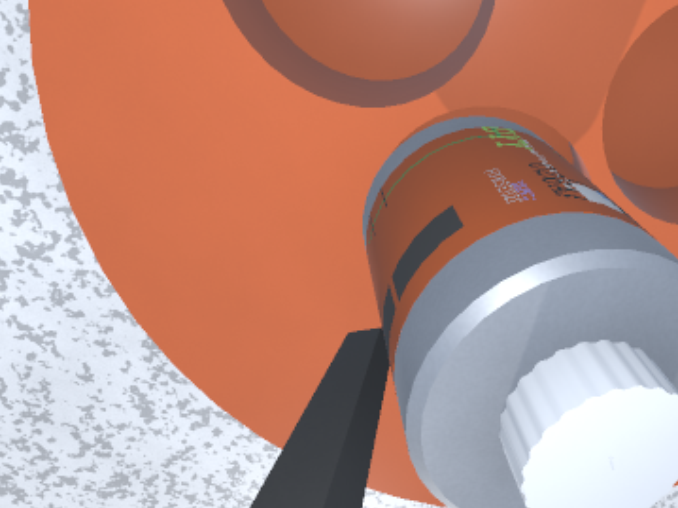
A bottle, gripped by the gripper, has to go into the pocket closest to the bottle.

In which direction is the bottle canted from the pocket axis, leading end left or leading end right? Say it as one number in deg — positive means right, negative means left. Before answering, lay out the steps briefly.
Leading end at [472, 223]
50 mm back along its center line: [527, 317]
If it were straight, that would be at [486, 322]
The difference has a component of 41.0 px right
At about 4.93 px/mm, that's 41.0 / 4.93 = 8.3 mm
Its tail end leans asin(8.3 / 50) = 10° that way, so its leading end points left
Final answer: -10
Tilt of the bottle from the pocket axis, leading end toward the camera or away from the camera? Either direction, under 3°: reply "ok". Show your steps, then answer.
Leading end at [472, 223]
50 mm back along its center line: [527, 317]
If it were straight, that would be at [486, 322]
The difference has a component of 3.8 px away from the camera
At about 4.16 px/mm, that's 3.8 / 4.16 = 0.9 mm
Its tail end leans asin(0.9 / 50) = 1° that way, so its leading end points toward the camera
Final answer: ok
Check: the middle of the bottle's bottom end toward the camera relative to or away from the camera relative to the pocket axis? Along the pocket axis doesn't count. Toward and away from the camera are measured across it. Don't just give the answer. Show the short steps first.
Leading end at [472, 223], pocket at [486, 220]
Gap along the axis ≈ 17.6 mm
Pushed straight in, it lands at [469, 199]
Its miss has a component of 23.6 px toward the camera
Scale that way ≈ 3.2 px/mm
Offset = 23.6 / 3.2 = 7.4 mm
Final answer: toward
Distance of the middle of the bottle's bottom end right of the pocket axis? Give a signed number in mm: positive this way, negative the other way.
-4.1
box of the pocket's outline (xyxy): [373, 106, 595, 315]
